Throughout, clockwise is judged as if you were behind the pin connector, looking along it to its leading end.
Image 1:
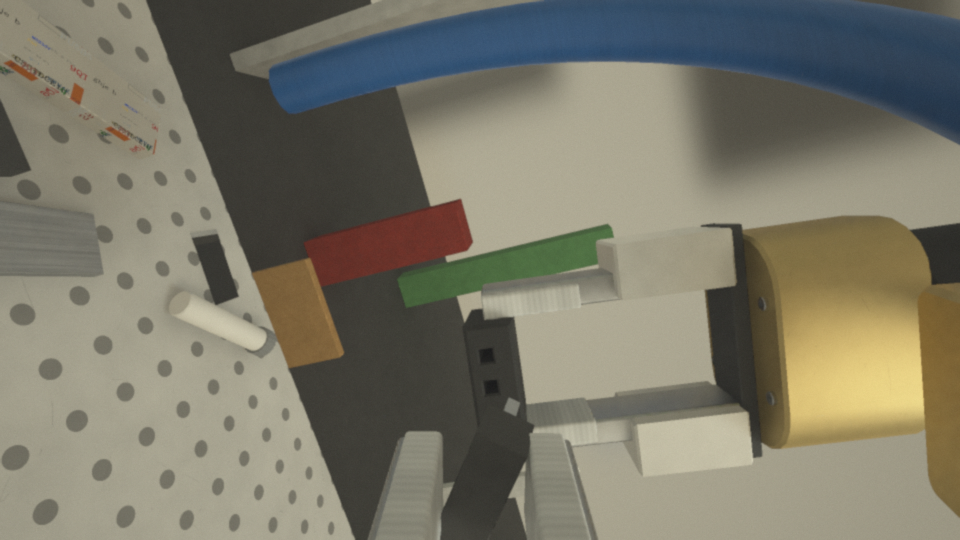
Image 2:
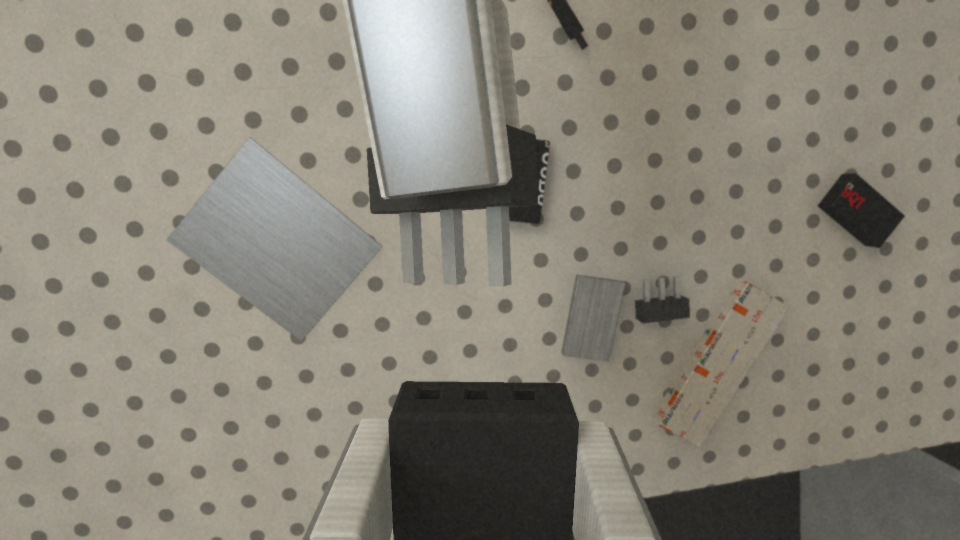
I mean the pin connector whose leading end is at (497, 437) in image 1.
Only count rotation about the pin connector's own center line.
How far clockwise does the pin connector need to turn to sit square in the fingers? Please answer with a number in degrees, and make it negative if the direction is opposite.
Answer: -21
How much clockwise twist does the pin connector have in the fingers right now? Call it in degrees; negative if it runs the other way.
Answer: 21
